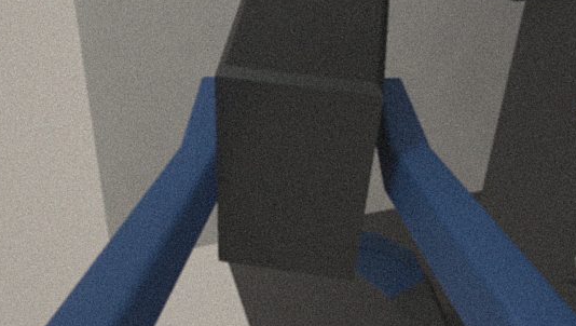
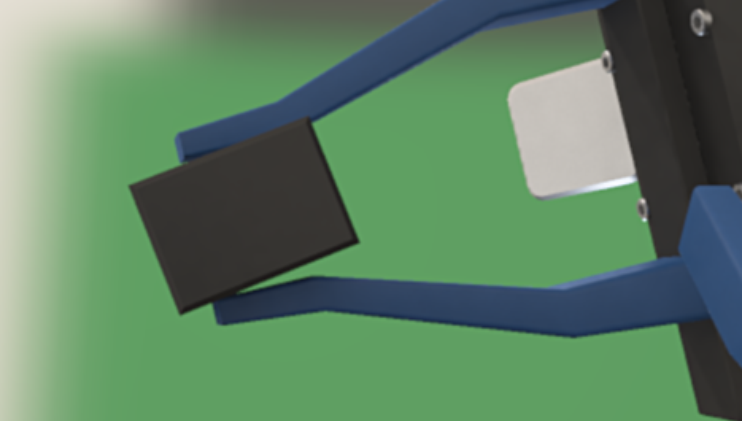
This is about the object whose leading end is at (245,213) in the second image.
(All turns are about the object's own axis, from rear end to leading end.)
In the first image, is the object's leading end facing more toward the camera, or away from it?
Away

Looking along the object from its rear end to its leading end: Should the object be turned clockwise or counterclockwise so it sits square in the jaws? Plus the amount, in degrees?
8.7° counterclockwise
